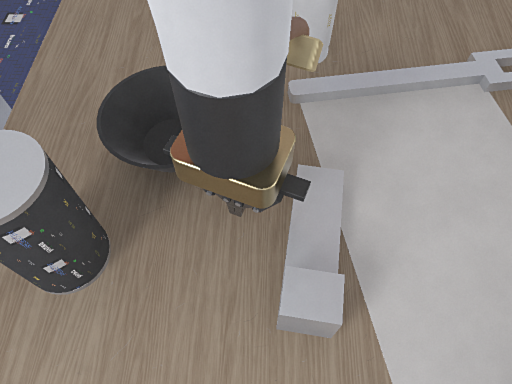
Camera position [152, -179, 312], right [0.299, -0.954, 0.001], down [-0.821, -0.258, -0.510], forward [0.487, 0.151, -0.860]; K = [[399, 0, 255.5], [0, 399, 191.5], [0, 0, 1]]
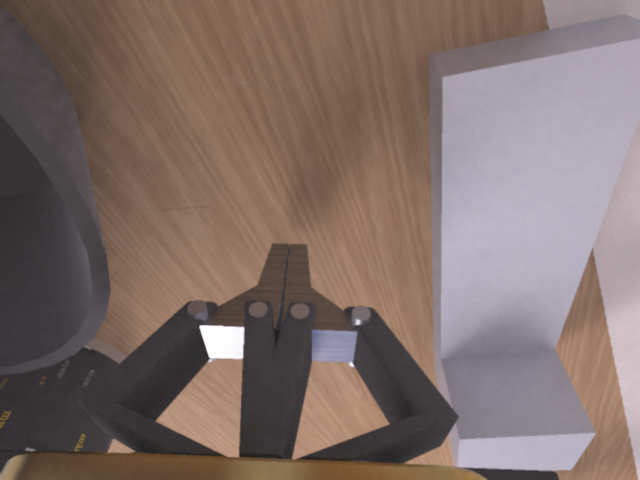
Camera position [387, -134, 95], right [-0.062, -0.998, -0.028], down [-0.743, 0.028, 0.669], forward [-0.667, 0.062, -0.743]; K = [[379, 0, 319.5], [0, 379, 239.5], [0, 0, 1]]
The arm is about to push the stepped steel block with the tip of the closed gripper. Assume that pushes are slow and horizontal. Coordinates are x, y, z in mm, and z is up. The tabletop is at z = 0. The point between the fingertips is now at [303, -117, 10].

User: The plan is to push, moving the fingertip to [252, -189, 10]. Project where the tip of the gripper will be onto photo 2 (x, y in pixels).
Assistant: [487, 346]

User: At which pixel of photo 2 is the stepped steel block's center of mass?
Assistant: [502, 322]

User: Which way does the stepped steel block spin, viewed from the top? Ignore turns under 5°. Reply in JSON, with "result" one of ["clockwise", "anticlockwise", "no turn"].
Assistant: {"result": "anticlockwise"}
